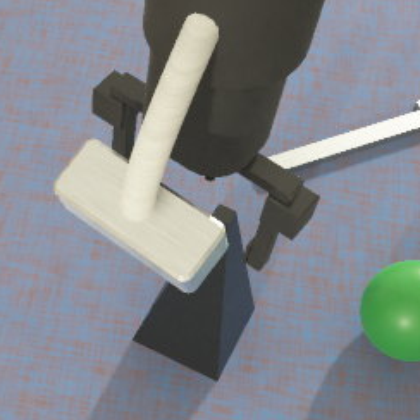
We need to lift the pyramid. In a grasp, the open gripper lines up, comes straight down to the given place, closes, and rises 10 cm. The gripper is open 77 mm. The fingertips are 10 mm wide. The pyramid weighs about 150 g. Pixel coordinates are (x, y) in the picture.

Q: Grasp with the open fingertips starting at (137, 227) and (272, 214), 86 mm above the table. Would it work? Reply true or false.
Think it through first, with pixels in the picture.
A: Way in: clear.
The fingers overlap it by 5 mm from their tips.
They meet a corner or a slope.
That's too steep for friction to hold.
Answer: false
